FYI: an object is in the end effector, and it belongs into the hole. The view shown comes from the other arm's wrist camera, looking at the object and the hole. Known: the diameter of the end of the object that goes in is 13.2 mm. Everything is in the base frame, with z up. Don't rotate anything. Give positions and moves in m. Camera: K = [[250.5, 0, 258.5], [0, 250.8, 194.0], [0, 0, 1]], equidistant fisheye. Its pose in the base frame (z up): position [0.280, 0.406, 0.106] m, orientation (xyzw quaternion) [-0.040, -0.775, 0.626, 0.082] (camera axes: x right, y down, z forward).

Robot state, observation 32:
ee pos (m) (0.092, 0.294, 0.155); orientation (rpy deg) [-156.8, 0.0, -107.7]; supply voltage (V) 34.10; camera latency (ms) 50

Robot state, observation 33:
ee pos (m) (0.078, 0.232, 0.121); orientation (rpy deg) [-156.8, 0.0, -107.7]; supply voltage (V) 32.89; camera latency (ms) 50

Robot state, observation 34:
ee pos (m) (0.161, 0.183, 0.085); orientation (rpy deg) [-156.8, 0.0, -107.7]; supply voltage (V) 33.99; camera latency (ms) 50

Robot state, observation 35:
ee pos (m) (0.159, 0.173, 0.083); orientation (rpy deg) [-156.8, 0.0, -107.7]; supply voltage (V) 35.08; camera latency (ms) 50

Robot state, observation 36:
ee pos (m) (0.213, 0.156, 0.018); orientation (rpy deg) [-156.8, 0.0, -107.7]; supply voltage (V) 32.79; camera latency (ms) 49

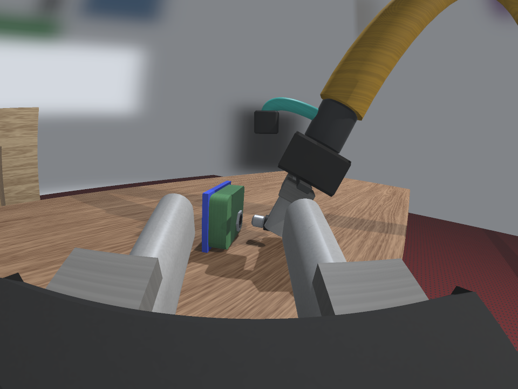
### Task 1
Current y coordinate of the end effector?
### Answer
0.156 m
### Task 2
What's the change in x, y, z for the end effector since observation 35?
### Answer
(0.054, -0.017, -0.065)
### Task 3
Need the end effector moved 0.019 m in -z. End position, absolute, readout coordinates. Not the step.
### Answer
(0.213, 0.156, -0.001)
